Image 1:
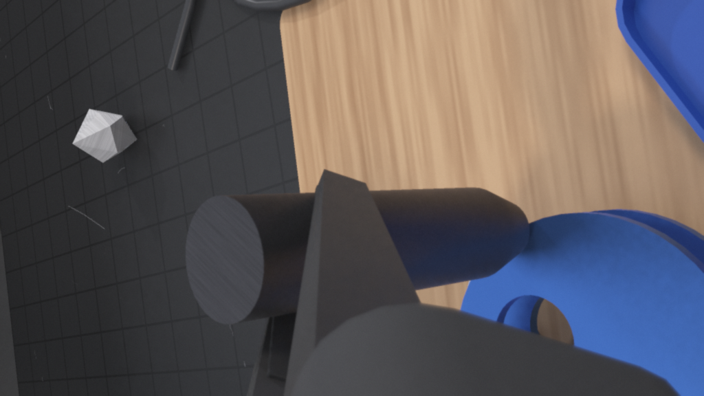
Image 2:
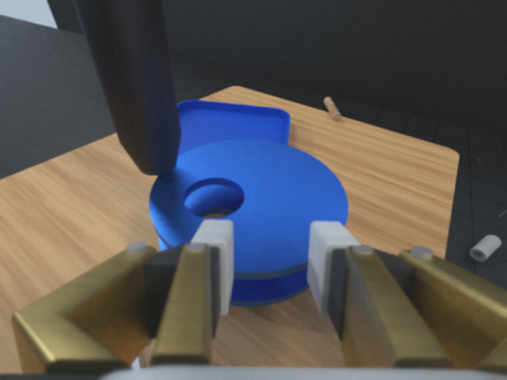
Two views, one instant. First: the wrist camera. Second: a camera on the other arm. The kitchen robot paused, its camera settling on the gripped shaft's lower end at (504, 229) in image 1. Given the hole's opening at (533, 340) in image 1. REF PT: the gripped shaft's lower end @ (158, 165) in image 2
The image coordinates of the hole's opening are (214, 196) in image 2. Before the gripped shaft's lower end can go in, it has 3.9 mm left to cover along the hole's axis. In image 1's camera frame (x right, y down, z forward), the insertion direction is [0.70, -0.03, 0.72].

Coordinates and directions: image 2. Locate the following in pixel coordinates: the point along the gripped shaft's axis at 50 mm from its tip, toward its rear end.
(136, 71)

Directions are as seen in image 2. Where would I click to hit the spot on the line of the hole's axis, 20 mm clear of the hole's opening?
(211, 164)

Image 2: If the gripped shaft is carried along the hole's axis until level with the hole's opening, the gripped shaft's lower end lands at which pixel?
(159, 170)

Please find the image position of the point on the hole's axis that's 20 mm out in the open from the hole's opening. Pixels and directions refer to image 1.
(501, 349)

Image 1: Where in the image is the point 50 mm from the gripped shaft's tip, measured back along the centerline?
(415, 239)

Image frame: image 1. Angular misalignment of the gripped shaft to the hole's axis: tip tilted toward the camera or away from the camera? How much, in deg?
0°

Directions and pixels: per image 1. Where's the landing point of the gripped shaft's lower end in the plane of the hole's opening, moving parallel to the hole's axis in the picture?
(510, 229)
